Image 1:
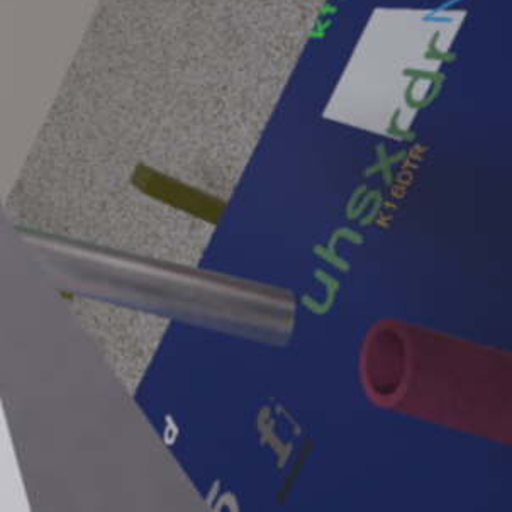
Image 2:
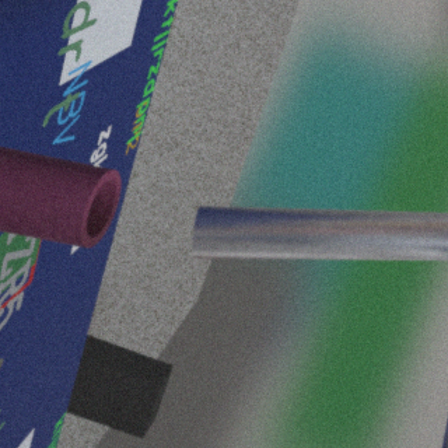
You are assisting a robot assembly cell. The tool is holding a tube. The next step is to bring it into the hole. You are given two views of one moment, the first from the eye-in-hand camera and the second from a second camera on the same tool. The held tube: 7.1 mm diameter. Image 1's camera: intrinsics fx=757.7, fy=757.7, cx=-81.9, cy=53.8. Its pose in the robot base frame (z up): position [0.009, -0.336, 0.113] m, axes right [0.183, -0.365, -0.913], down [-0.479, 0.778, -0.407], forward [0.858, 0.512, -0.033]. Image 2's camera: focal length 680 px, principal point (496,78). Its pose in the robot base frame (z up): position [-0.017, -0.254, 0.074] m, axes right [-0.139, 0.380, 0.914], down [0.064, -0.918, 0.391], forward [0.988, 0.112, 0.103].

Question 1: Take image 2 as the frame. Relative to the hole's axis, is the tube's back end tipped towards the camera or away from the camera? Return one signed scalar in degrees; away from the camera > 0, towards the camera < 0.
5
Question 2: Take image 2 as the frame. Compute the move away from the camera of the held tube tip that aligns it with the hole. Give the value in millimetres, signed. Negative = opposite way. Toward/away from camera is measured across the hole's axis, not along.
-1.6
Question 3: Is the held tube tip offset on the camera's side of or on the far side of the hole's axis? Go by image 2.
far side
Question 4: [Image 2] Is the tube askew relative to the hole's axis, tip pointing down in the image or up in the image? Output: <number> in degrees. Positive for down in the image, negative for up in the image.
10
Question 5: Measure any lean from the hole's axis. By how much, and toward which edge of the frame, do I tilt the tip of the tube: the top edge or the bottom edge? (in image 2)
10° toward the top edge
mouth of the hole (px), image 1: (385,361)
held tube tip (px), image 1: (285,318)
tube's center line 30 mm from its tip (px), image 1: (47,259)
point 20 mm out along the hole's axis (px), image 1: (225,315)
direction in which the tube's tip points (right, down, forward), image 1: [0.96, 0.18, -0.23]
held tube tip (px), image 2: (197,231)
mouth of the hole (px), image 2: (101,208)
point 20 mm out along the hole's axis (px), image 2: (252,237)
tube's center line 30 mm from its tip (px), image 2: (413,235)
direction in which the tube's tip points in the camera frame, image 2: [-0.97, -0.08, -0.24]
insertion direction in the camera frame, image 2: [-0.97, -0.23, -0.12]
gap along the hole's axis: 12.4 mm
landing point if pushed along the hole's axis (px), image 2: (104,213)
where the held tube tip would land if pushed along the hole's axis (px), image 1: (384,347)
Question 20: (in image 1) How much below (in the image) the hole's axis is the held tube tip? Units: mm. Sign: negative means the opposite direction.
-1.7
